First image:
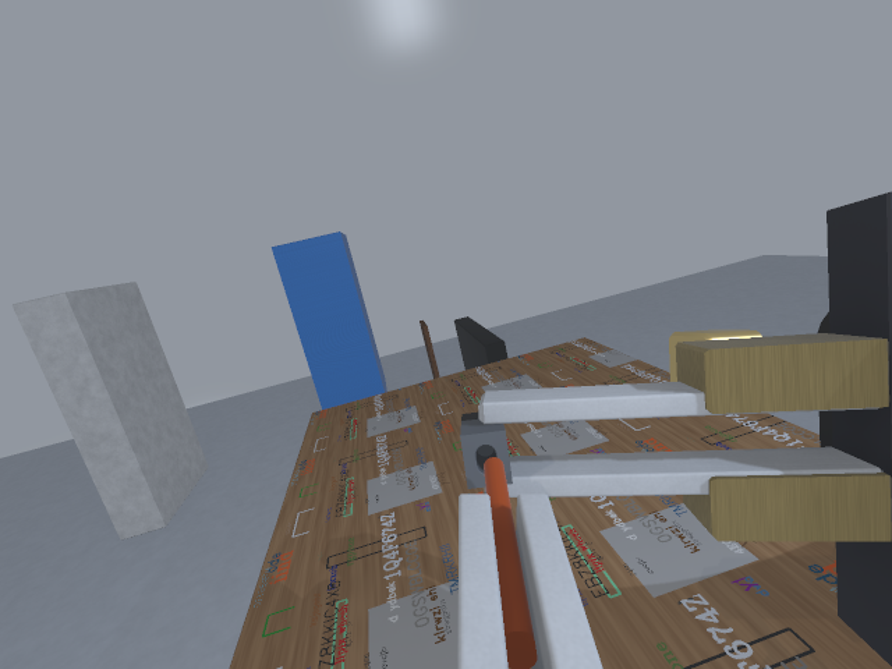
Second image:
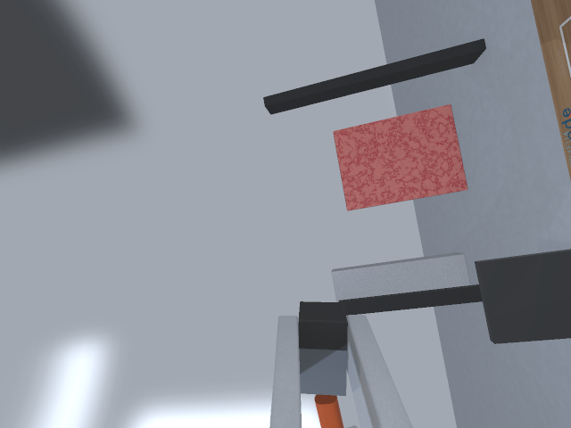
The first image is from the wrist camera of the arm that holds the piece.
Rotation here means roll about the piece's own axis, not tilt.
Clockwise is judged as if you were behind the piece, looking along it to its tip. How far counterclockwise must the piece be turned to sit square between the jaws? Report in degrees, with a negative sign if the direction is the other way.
-8
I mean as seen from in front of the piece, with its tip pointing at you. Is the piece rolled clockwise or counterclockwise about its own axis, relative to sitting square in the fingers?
Clockwise
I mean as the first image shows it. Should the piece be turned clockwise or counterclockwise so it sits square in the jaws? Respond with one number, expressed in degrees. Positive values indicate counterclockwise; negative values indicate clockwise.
-8
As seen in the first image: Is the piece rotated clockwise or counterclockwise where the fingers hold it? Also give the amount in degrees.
Counterclockwise, 8°
